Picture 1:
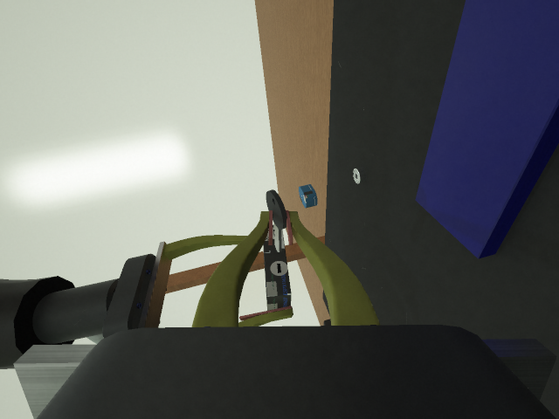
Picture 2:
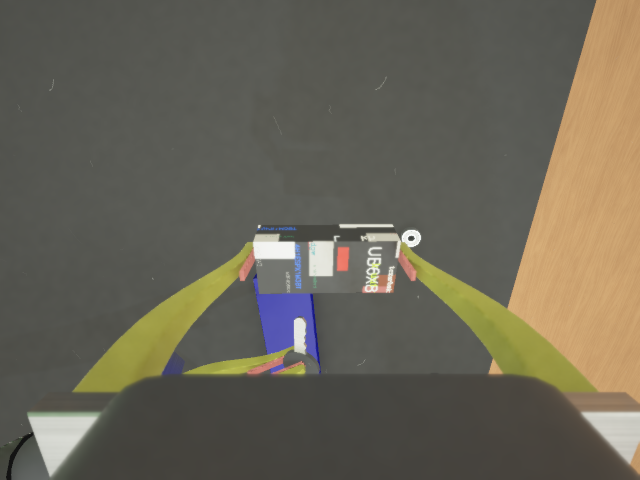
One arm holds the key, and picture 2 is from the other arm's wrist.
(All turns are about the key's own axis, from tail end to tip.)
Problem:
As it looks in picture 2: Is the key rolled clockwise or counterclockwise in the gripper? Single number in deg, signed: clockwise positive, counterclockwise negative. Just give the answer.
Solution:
+25
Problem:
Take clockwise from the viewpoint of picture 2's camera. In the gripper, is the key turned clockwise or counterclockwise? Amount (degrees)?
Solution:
25° clockwise
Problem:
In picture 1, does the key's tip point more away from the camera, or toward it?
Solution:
away
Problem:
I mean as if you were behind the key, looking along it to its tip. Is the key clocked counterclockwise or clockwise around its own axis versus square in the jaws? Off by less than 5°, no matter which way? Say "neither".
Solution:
counterclockwise
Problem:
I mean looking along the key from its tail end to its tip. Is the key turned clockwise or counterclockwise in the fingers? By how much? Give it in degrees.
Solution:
25° counterclockwise
